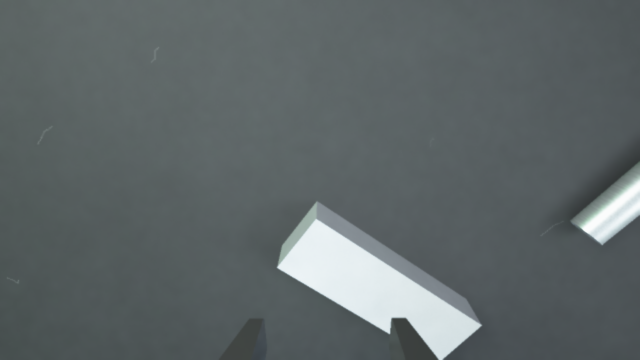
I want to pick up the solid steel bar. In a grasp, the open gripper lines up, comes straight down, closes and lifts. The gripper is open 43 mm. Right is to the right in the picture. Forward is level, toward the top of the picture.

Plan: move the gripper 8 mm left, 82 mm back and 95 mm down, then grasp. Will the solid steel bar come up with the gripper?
No

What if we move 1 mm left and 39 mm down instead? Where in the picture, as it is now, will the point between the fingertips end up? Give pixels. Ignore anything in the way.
(324, 265)

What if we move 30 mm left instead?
(239, 331)
